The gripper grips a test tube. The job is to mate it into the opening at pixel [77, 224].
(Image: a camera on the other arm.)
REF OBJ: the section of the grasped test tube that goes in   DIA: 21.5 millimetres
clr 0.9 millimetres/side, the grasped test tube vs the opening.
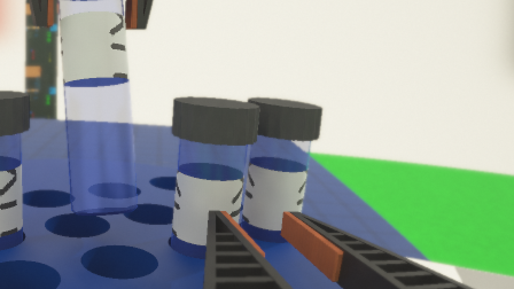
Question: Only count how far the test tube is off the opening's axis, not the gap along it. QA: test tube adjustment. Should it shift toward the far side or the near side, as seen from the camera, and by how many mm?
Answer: Far side, 12 mm

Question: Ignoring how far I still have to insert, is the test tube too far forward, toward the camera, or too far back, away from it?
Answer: It's too far forward.

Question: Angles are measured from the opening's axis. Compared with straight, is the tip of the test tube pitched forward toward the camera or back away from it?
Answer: The tip is pitched forward toward the camera.

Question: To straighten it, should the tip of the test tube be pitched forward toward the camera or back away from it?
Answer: The tip should be pitched back away from the camera.

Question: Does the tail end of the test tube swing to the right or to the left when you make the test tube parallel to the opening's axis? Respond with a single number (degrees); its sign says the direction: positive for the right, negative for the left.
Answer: 5

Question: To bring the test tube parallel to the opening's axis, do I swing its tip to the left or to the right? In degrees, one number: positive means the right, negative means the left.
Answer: -5

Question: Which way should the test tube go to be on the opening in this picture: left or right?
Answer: left
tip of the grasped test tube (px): (104, 211)
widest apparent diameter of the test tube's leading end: 59 px
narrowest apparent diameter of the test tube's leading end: 7 px
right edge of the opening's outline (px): (110, 225)
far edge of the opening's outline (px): (78, 213)
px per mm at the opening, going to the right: 2.8
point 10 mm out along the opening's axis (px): (78, 198)
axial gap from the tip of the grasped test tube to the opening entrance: 10 mm
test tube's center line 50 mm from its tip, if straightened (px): (109, 55)
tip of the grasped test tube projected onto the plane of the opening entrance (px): (103, 238)
